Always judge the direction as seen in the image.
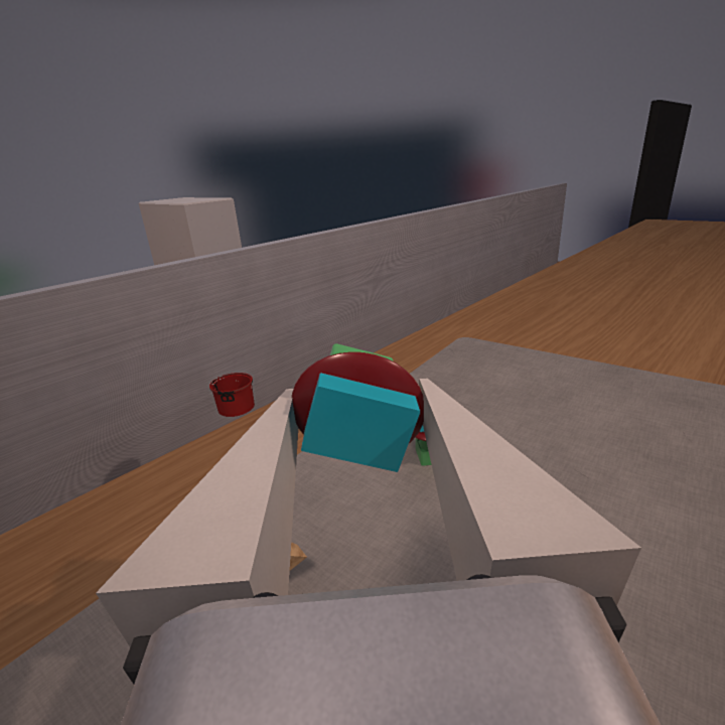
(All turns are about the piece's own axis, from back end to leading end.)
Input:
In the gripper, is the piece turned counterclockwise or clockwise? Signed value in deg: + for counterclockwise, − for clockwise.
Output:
-19

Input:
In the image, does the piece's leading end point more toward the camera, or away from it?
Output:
away
